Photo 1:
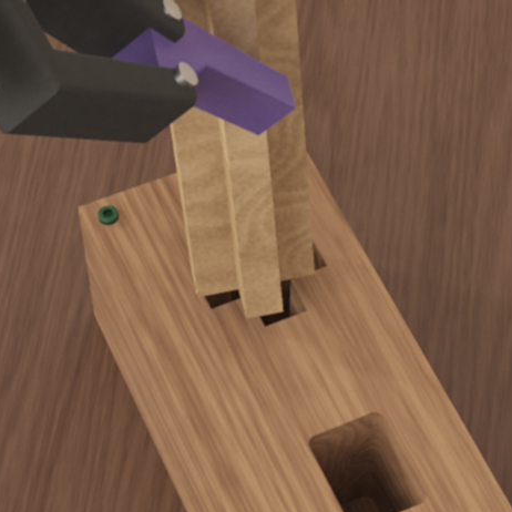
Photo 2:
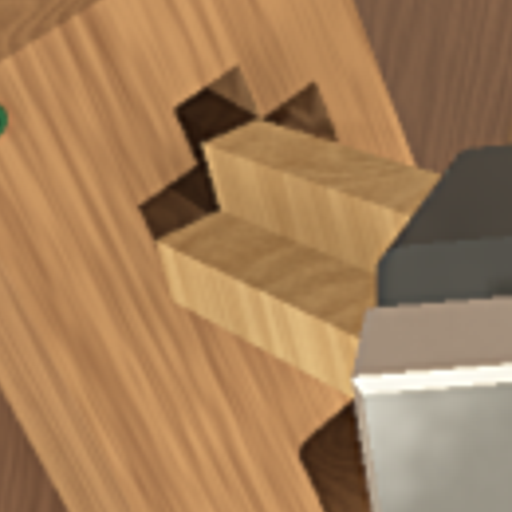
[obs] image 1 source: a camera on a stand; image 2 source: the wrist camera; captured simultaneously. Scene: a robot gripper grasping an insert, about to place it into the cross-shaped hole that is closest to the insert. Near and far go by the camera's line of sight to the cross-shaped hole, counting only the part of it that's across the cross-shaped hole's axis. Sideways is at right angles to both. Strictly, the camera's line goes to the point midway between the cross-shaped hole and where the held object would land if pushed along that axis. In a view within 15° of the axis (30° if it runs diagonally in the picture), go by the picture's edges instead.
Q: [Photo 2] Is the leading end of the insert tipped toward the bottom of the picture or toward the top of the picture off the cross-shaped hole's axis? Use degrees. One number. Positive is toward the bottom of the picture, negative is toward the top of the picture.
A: 5
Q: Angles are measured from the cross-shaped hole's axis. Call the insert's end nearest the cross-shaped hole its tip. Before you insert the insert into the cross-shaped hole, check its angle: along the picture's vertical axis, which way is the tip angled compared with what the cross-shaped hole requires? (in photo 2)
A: Down
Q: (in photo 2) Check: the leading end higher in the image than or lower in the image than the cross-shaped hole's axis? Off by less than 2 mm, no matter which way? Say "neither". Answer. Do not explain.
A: lower
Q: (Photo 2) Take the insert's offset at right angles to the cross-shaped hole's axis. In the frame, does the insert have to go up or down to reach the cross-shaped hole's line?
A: It has to go up in the frame.
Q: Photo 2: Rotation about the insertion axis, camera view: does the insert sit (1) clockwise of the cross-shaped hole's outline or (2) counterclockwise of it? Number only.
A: 1
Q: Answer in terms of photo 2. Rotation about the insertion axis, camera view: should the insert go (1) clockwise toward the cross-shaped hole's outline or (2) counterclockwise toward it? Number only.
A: 2
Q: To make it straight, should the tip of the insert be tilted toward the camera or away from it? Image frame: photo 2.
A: The tip should be tilted 10° toward the camera.
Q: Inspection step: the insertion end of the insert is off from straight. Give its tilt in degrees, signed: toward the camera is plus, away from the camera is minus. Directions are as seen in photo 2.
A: -10°
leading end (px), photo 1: [253, 272]
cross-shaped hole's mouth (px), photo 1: [260, 269]
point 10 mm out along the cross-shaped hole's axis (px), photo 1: [260, 245]
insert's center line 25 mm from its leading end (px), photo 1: [244, 192]
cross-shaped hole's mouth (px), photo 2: [242, 171]
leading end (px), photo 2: [256, 226]
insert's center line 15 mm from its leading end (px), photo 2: [310, 248]
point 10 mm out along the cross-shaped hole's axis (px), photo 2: [282, 196]
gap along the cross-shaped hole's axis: 6.4 mm
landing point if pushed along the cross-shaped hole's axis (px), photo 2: [231, 209]
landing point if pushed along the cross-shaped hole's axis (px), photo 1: [253, 288]
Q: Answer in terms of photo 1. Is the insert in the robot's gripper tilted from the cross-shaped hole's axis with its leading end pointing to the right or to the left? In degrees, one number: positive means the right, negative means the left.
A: 4
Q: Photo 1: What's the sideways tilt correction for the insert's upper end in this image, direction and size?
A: Right, 4°
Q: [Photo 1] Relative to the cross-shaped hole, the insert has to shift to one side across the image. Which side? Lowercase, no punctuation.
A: right
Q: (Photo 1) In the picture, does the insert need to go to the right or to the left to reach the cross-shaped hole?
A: It needs to go to the right.
